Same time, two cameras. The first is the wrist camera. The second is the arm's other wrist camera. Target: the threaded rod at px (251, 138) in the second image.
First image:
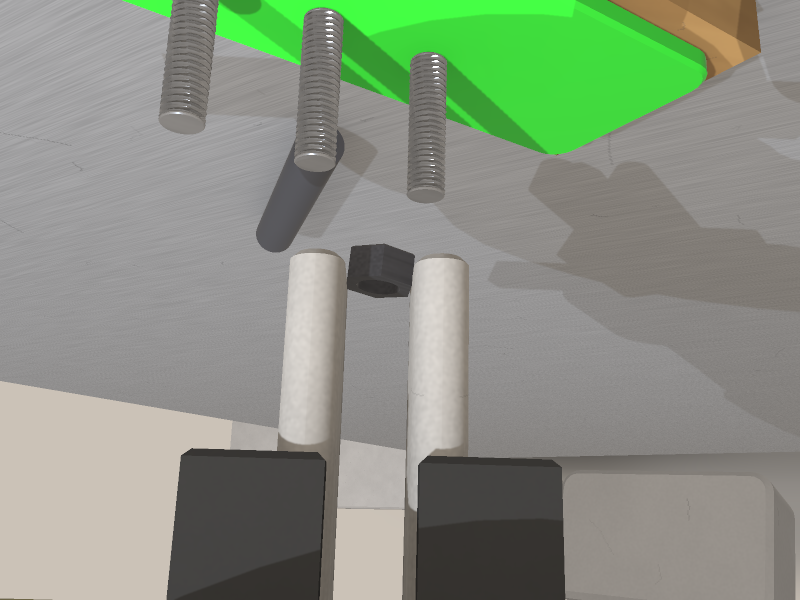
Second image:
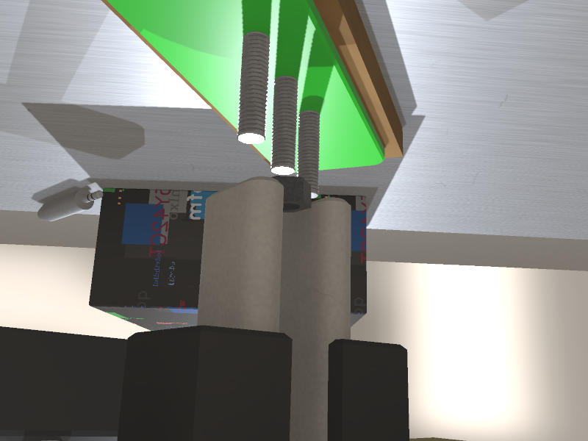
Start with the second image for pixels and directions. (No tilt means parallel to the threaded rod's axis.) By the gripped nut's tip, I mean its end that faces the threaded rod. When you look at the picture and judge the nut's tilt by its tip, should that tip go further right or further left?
The tip should go further right.
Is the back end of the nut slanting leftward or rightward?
It slants rightward.
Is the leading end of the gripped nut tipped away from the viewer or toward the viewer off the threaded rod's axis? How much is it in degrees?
Toward, 4°
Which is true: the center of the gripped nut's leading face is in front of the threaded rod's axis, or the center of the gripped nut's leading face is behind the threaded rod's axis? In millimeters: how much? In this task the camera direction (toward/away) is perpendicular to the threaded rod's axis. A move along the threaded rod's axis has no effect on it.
Behind, 1 mm
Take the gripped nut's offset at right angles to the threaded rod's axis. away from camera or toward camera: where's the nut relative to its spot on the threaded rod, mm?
away from camera, 1 mm
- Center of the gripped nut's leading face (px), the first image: (381,255)
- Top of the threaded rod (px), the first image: (425,196)
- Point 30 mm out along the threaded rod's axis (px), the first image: (421,392)
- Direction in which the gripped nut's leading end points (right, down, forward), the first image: [0.10, -0.95, 0.30]
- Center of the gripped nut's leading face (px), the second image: (284,182)
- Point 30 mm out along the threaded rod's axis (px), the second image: (243,285)
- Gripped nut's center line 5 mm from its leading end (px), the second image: (284,206)
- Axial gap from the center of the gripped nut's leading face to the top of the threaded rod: 9 mm
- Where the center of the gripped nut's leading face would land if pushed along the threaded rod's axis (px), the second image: (285,142)
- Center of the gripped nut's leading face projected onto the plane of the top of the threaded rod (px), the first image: (383,203)
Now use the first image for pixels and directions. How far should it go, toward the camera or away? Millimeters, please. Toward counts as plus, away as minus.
+3 mm
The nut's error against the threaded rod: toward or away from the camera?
Away
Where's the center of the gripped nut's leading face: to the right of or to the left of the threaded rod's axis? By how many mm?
Left, 6 mm
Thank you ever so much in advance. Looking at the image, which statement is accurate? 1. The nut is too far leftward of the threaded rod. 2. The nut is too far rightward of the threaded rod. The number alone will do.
1
